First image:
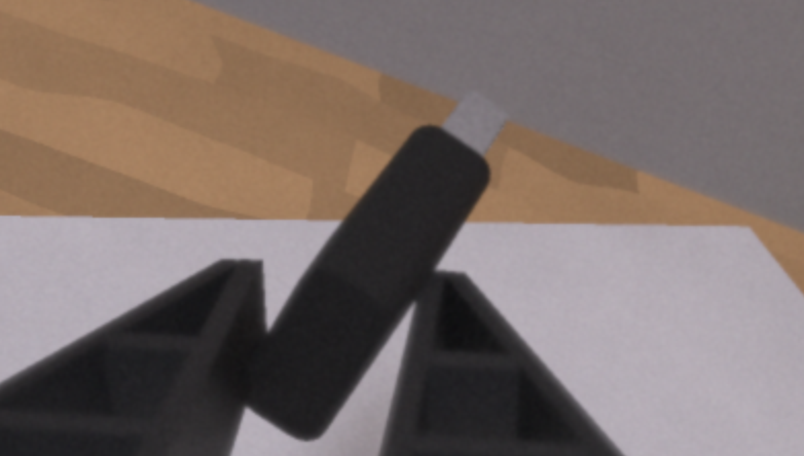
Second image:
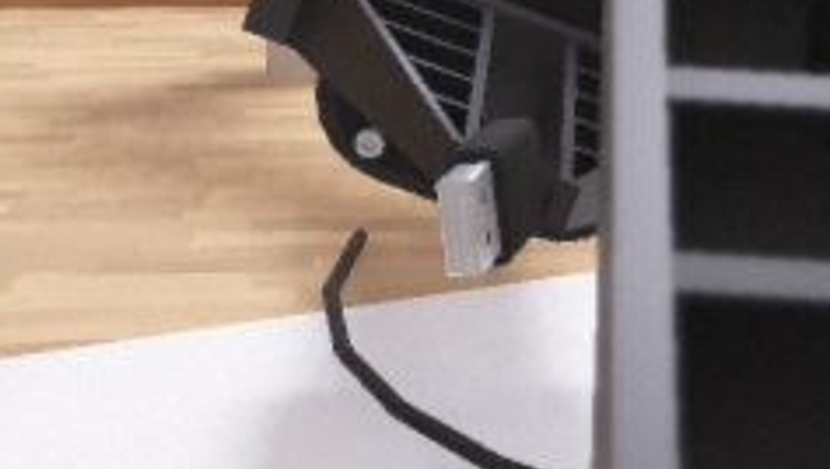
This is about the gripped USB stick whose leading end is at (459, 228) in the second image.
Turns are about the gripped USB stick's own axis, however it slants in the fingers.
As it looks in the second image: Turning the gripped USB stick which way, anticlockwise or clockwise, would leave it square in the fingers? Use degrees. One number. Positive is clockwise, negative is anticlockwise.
+29

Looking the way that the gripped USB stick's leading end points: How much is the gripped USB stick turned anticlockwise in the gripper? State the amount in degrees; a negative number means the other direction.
-29
